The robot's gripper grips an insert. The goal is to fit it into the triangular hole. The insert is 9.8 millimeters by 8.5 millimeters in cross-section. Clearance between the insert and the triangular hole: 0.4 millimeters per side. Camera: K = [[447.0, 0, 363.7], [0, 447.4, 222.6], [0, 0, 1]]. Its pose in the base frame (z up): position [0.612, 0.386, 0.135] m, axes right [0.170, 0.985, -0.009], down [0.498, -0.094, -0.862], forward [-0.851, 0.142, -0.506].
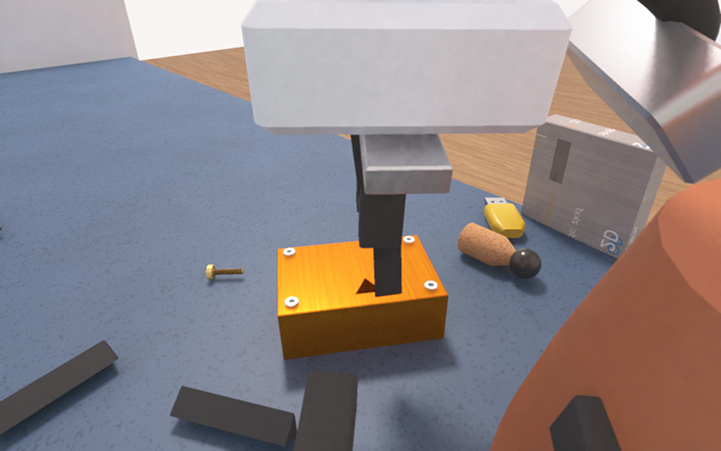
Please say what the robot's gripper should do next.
Swing the insert's tail end 2.2° right and 8.9° towards the camera, pivoting on its leading end. Shift the insert 7 mm left and 14 mm away from the camera. Then push it straight in.
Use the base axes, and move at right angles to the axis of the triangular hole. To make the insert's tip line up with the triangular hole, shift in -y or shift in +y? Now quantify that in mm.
-y, 4 mm
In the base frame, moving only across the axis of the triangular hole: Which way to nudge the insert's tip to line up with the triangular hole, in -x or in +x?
-x
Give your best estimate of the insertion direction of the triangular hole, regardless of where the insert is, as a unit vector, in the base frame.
[0.00, 0.00, -1.00]
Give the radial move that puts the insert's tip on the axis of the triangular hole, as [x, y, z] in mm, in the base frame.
[-15.4, -4.2, 0.0]
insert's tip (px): [386, 292]
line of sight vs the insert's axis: 59.7°
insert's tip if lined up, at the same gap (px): [367, 268]
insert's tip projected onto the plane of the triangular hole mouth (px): [386, 312]
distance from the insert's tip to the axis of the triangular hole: 16 mm
